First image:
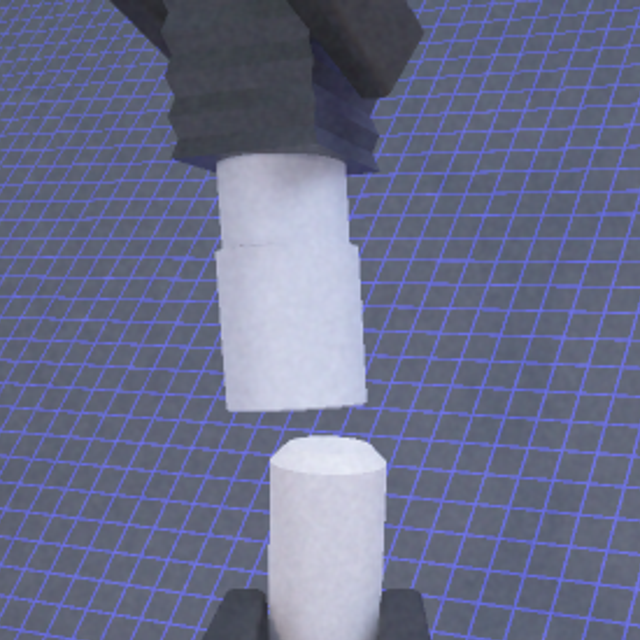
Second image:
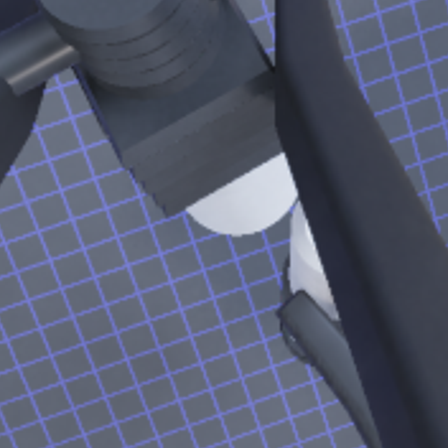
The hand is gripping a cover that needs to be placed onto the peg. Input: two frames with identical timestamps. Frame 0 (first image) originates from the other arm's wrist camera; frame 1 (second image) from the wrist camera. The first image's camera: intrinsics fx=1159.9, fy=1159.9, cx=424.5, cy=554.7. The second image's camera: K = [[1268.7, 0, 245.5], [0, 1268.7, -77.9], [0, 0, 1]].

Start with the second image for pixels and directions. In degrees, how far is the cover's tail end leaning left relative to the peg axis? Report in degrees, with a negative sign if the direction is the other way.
9
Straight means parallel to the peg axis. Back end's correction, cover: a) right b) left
a
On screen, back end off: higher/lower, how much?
Higher, 2°
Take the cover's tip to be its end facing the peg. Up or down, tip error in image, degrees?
Down 2°
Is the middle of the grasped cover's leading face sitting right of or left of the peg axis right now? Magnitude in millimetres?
Left, 14.6 mm
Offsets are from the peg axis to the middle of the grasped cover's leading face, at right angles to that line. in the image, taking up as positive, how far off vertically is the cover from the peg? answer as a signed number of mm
+7.3 mm
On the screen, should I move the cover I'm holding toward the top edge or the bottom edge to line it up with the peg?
bottom
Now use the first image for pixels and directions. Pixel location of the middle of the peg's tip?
(329, 444)
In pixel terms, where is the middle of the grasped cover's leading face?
(297, 407)
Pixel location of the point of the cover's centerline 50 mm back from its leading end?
(272, 13)
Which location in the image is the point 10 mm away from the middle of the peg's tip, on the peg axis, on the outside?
(331, 363)
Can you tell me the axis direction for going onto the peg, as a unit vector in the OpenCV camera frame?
[-0.05, 0.95, 0.30]
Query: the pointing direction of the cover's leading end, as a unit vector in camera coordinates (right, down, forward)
[0.04, 0.98, 0.17]
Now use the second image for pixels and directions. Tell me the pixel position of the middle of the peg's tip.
(341, 223)
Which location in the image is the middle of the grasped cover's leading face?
(239, 171)
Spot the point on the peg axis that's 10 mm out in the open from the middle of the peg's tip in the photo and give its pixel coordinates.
(344, 206)
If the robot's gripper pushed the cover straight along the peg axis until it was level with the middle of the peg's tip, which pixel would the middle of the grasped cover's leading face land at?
(239, 174)
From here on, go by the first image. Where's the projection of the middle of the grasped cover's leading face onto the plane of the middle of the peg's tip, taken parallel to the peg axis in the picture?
(297, 419)
